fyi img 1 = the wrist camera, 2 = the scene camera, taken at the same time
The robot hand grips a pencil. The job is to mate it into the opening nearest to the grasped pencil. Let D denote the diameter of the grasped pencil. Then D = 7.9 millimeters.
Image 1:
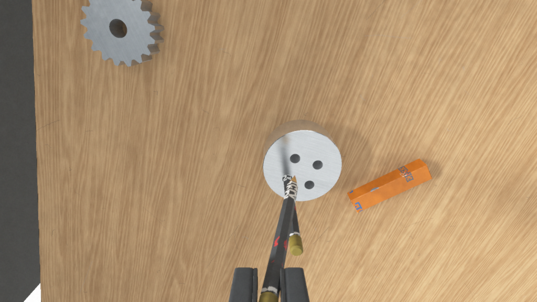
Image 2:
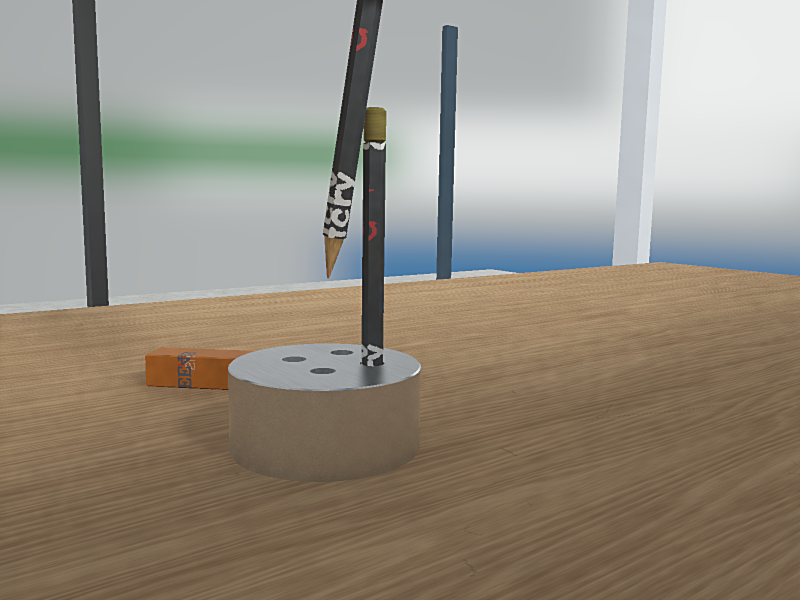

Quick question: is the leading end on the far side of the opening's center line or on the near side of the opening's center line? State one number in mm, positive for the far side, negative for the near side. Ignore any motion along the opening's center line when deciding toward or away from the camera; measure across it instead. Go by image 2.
-2.6
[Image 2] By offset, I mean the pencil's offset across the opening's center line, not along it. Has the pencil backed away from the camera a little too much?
No
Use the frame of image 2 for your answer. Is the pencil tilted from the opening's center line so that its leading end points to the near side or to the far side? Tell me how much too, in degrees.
7 deg to the far side
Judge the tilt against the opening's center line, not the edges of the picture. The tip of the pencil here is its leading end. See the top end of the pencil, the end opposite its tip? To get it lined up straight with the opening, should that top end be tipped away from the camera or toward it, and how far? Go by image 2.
Away from the camera, 7 degrees.
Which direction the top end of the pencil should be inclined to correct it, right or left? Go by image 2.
It should be inclined to the left.
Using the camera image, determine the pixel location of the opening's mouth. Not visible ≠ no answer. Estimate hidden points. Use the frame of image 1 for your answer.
[295, 158]
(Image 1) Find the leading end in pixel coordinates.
[294, 175]
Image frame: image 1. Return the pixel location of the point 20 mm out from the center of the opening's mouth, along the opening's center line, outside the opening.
[297, 169]
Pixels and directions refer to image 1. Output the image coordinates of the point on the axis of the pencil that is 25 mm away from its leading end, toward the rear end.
[291, 193]
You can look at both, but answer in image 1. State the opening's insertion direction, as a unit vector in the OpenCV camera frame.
[0.00, -0.40, 0.92]
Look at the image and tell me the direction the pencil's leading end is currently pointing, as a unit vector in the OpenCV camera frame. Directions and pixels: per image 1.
[0.18, -0.40, 0.90]
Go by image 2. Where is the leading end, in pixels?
[328, 278]
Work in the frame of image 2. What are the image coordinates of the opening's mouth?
[322, 370]
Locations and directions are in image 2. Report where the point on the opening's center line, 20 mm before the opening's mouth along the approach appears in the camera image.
[322, 313]
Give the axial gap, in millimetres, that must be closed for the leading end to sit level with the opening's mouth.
32.6 mm
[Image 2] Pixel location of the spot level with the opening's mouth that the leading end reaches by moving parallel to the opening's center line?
[327, 372]
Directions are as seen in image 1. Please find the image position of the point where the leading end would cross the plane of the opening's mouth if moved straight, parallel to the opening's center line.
[291, 157]
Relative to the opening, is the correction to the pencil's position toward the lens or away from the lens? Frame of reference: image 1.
Away from the lens
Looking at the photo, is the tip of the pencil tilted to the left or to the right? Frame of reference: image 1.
To the right.
